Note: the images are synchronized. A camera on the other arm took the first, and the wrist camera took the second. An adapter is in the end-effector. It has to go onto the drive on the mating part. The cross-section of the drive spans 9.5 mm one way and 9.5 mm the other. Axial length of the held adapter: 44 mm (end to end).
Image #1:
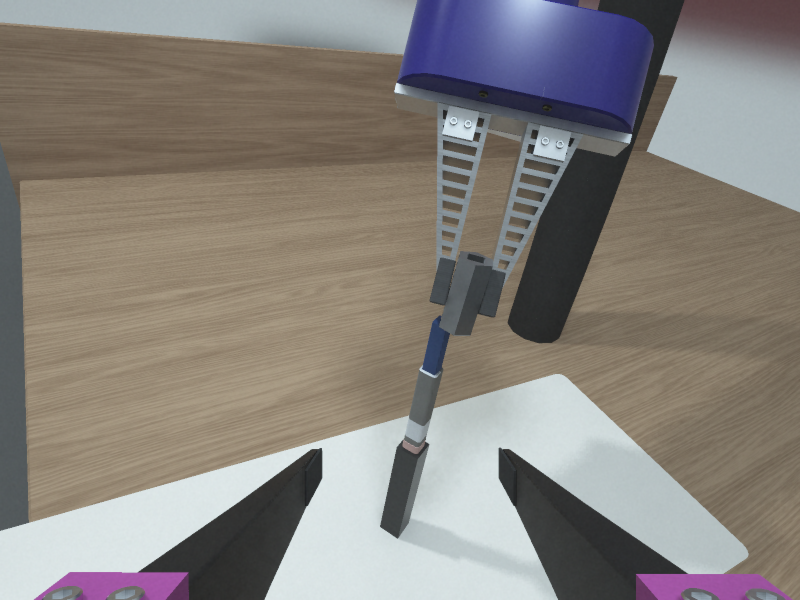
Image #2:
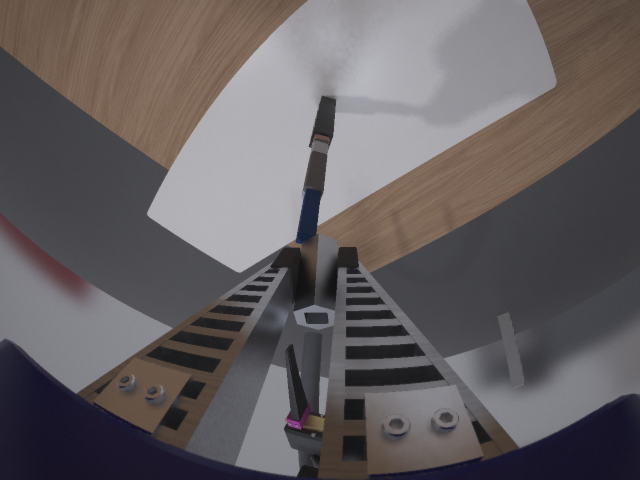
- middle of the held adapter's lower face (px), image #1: [455, 327]
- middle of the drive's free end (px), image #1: [442, 321]
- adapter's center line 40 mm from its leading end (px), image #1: [474, 264]
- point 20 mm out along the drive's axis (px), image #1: [449, 293]
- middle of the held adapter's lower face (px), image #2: [320, 248]
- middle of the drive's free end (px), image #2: [305, 239]
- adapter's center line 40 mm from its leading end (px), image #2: [317, 311]
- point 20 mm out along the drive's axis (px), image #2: [301, 270]
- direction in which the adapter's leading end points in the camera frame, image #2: [0.03, -0.64, 0.76]
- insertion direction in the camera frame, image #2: [0.06, -0.74, 0.67]
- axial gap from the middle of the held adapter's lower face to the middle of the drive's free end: 1.7 mm
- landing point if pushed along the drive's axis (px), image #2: [320, 245]
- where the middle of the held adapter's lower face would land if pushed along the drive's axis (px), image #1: [454, 329]
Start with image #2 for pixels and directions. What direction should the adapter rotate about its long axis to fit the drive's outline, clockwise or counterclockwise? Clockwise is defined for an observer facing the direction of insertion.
clockwise
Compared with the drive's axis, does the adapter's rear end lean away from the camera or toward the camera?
toward
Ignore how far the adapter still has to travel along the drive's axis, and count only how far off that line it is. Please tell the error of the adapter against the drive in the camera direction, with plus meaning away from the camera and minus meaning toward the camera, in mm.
+3.8 mm
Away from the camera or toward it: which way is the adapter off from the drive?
away
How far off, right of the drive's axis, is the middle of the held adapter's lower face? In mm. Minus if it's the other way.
8.5
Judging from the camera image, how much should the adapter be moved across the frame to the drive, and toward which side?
8.5 mm toward the left
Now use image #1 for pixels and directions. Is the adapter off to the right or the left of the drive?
It's off to the right.
